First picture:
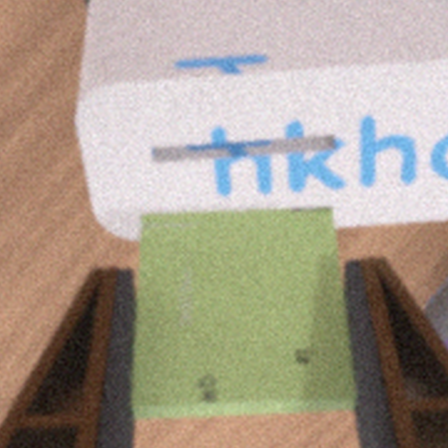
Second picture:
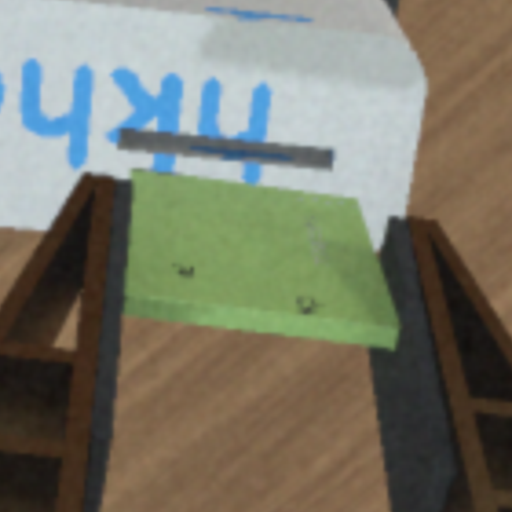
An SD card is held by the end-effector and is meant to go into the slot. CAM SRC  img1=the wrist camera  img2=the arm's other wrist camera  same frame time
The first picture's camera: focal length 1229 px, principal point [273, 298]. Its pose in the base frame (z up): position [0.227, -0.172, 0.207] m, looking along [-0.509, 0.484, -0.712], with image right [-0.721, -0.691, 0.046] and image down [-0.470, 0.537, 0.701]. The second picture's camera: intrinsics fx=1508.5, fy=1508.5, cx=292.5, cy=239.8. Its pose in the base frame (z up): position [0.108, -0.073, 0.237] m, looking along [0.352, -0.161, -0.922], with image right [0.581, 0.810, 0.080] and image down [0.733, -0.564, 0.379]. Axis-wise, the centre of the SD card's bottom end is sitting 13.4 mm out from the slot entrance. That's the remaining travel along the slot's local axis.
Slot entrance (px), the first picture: [243, 148]
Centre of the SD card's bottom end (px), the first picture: [237, 215]
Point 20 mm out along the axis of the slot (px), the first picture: [248, 249]
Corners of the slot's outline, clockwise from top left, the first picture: [150, 147], [335, 134], [335, 150], [153, 163]
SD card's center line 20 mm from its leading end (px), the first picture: [241, 329]
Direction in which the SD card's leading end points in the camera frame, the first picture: [-0.05, -0.70, 0.71]
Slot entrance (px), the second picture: [226, 149]
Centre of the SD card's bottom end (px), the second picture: [243, 191]
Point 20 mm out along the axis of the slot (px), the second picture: [234, 213]
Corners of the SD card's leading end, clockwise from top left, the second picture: [131, 166], [356, 197], [353, 216], [128, 185]
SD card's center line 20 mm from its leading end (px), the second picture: [254, 266]
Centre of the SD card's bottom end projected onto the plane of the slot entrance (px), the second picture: [237, 150]
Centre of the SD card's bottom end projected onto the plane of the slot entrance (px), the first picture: [234, 149]
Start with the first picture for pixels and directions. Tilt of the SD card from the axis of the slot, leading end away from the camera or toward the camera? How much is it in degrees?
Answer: 0 deg
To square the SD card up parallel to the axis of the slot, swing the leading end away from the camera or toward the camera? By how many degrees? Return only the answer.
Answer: 0 deg
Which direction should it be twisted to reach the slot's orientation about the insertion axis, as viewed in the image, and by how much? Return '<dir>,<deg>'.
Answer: counterclockwise,2
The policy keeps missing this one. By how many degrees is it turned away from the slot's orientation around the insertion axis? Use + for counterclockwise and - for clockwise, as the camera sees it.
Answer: -2°
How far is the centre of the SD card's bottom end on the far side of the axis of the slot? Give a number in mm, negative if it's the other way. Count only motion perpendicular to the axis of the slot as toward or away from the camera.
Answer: +0.1
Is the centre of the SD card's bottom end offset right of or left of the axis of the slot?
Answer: Left
